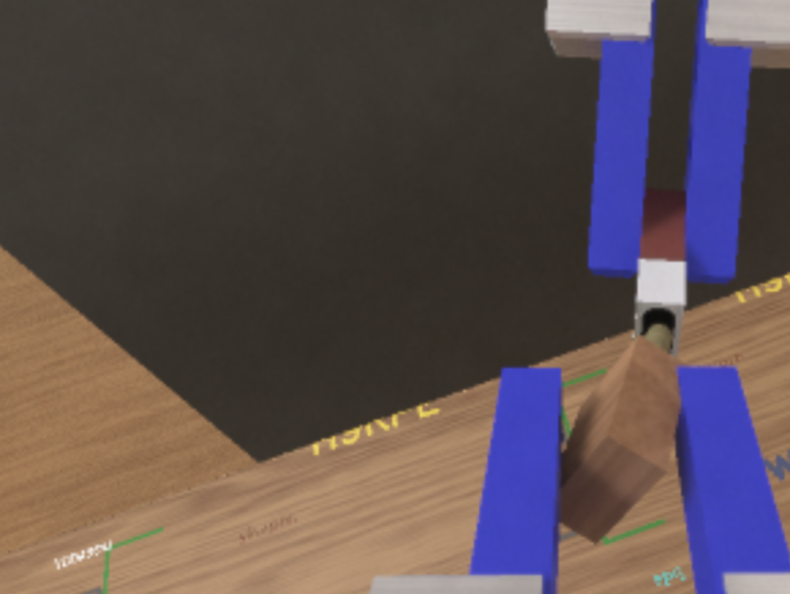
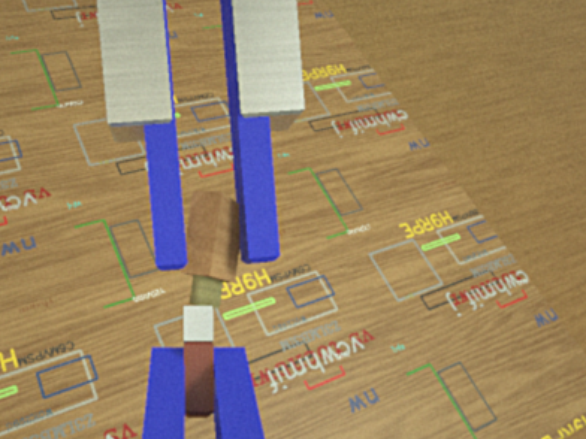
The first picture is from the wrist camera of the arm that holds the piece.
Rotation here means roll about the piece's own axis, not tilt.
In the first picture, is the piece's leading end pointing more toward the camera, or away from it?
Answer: away

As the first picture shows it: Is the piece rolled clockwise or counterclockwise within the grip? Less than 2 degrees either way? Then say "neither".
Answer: clockwise
